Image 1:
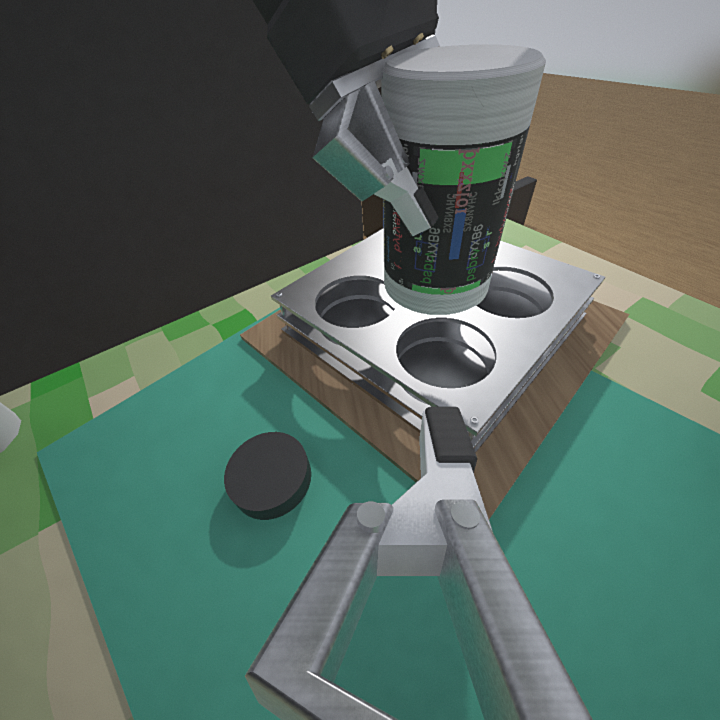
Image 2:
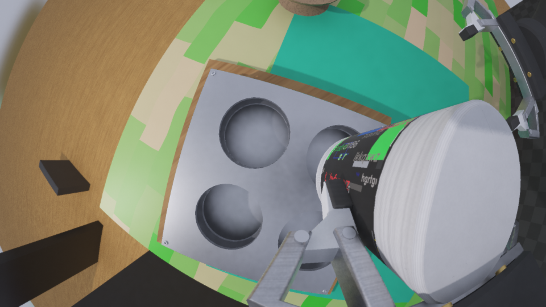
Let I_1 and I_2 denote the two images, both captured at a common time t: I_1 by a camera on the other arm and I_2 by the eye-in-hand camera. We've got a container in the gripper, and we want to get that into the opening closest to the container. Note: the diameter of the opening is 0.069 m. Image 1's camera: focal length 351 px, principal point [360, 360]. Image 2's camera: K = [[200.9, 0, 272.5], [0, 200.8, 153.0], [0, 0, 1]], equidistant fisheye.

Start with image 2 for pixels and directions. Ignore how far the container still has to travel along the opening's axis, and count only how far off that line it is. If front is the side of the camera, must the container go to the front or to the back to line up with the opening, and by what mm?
To the back, 2.7 mm.
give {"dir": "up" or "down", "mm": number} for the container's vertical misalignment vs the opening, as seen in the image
{"dir": "down", "mm": 14.2}
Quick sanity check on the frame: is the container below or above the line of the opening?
Below
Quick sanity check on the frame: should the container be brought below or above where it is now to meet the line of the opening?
Above
